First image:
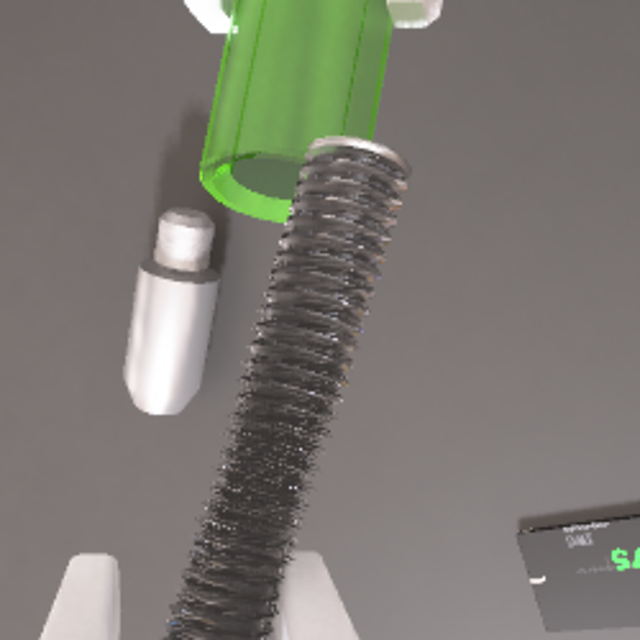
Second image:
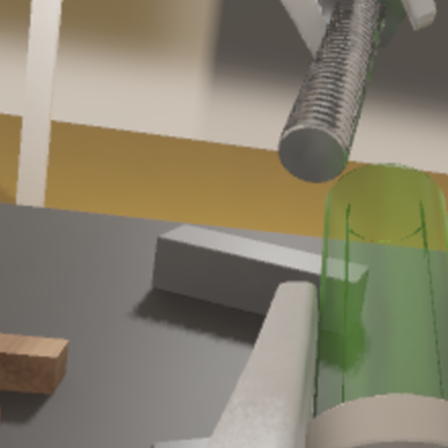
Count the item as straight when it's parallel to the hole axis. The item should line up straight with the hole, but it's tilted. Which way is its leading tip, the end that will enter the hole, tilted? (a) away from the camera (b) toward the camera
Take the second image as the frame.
b
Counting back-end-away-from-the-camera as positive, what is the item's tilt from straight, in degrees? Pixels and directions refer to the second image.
4 degrees
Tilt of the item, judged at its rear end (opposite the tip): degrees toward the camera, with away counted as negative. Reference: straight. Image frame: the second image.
-4°
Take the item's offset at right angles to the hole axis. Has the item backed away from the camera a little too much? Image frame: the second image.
No
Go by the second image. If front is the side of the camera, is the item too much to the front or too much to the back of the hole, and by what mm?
Too much to the front, 8.6 mm.
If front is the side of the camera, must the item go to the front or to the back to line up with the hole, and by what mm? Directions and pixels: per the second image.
To the back, 8.6 mm.
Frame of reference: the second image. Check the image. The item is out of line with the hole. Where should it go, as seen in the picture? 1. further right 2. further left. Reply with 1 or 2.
1
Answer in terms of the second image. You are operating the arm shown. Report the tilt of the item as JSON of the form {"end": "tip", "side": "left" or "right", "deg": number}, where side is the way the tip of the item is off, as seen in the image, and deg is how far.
{"end": "tip", "side": "left", "deg": 8}
